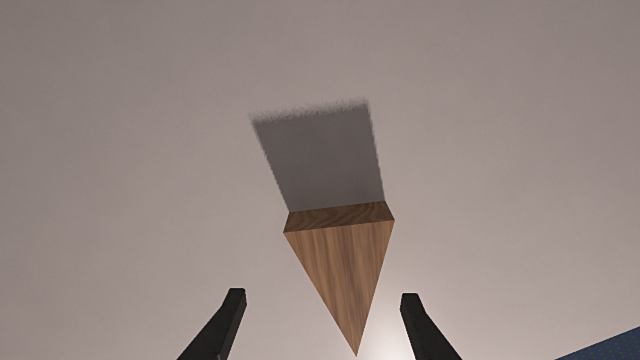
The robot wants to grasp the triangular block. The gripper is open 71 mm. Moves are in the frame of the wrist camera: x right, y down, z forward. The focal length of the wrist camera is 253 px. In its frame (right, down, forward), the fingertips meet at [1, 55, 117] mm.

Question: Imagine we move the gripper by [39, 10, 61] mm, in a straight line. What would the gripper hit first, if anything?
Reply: The triangular block

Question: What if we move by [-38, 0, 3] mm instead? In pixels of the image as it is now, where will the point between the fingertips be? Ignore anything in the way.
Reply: [242, 296]

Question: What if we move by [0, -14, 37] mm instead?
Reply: [322, 246]

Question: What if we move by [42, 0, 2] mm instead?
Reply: [412, 297]

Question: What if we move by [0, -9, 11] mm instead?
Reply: [322, 270]

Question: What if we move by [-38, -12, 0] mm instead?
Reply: [240, 273]

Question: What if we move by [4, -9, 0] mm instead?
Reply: [332, 279]

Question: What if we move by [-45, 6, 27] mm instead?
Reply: [243, 286]

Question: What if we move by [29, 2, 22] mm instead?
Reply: [375, 283]
